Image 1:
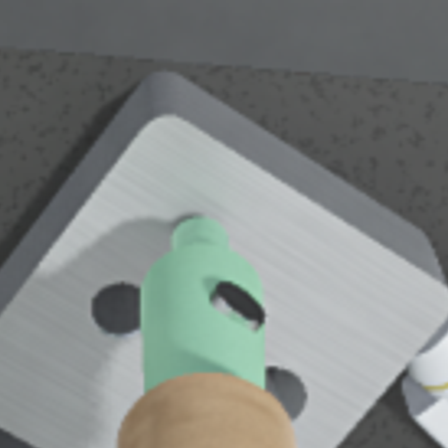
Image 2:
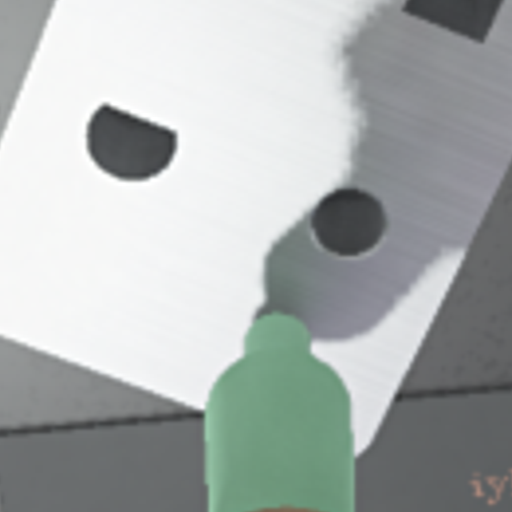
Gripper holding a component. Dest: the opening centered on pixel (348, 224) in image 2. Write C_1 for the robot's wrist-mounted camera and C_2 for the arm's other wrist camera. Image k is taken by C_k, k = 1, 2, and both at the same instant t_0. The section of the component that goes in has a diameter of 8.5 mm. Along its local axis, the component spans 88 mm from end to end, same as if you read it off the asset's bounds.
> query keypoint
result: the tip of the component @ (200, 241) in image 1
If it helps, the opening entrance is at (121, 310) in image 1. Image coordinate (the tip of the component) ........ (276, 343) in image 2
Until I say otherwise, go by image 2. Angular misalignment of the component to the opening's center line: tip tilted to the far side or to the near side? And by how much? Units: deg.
0°
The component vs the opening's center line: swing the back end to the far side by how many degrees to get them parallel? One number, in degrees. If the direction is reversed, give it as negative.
0
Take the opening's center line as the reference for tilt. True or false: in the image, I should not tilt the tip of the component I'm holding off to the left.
True
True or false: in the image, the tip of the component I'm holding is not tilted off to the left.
False
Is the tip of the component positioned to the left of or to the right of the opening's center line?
left
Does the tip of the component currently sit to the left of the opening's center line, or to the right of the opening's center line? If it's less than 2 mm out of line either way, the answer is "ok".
left
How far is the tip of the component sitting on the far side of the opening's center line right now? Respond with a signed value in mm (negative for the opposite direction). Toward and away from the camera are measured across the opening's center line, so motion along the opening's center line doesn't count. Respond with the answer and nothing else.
15.1
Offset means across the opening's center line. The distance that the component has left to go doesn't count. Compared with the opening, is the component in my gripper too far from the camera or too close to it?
It's too far from the camera.
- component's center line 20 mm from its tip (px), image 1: (202, 314)
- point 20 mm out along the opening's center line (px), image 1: (121, 388)
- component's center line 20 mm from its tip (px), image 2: (279, 433)
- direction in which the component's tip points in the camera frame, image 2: [-0.02, -0.32, 0.95]
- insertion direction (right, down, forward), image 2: [0.02, -0.32, 0.95]
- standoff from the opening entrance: 2.4 mm
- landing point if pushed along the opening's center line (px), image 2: (277, 333)
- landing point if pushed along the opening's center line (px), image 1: (199, 233)
